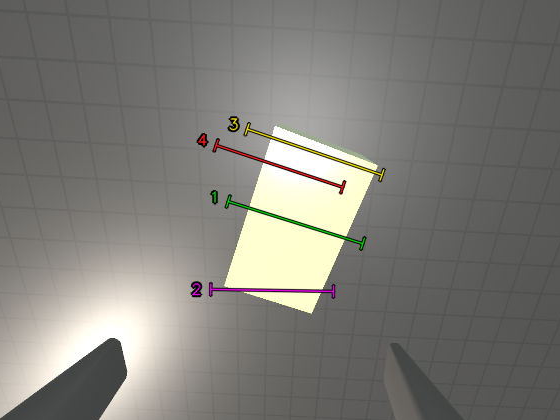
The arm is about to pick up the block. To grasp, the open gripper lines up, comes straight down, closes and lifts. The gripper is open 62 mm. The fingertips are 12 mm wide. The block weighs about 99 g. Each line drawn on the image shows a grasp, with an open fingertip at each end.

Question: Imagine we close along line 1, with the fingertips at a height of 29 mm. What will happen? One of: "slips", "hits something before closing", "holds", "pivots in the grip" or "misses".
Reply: holds
